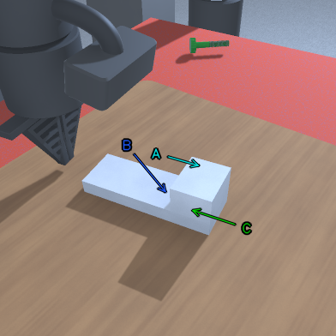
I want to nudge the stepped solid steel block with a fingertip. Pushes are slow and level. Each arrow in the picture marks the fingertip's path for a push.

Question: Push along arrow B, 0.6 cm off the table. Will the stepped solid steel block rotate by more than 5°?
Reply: Yes
